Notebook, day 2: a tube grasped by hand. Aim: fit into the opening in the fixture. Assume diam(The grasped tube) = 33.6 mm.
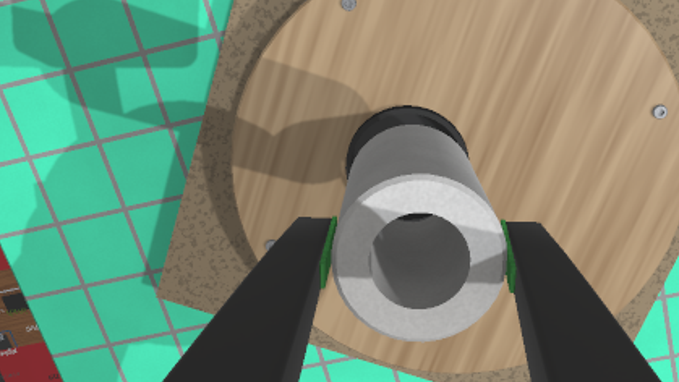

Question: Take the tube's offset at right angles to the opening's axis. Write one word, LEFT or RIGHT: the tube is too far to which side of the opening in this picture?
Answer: RIGHT

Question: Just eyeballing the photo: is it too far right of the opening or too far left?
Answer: It's too far right.

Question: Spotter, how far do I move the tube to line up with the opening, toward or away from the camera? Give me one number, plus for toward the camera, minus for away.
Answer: -7.1 mm

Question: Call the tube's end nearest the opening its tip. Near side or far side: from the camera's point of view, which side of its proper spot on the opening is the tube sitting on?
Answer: Near side

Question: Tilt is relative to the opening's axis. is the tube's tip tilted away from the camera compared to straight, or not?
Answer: yes

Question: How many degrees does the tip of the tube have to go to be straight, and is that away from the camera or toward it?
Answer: 8°, toward the camera

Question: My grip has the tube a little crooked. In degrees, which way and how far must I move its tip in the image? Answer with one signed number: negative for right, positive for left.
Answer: -2°

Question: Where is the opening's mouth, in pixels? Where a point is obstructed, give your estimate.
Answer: (407, 168)

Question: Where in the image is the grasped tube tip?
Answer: (411, 187)

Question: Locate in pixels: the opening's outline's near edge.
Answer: (410, 113)

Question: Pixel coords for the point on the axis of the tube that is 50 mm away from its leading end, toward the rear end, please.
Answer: (417, 243)

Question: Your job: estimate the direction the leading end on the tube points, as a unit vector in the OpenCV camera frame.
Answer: [-0.02, -0.21, 0.98]

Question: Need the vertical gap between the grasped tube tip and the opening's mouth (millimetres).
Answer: 33.9 mm

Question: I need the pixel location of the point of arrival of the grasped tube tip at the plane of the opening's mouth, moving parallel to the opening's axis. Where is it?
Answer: (413, 146)

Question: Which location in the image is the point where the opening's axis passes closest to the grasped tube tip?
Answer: (404, 211)
